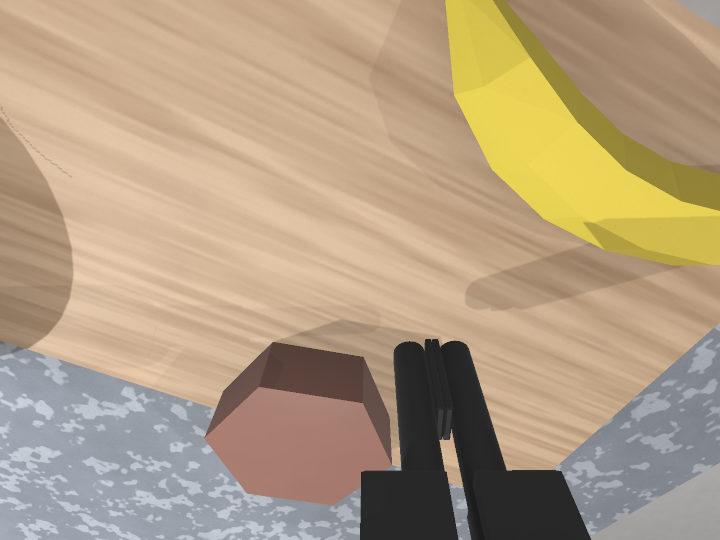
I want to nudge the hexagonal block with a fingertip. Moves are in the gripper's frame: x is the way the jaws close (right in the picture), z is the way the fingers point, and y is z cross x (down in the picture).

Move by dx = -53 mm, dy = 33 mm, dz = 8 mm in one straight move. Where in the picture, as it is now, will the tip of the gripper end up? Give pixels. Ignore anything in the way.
(303, 399)

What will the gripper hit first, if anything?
The hexagonal block

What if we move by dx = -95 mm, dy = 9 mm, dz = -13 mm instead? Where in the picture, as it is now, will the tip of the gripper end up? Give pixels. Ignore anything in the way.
(177, 397)

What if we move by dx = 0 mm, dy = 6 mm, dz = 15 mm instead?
(425, 340)

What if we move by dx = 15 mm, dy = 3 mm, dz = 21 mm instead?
(458, 325)
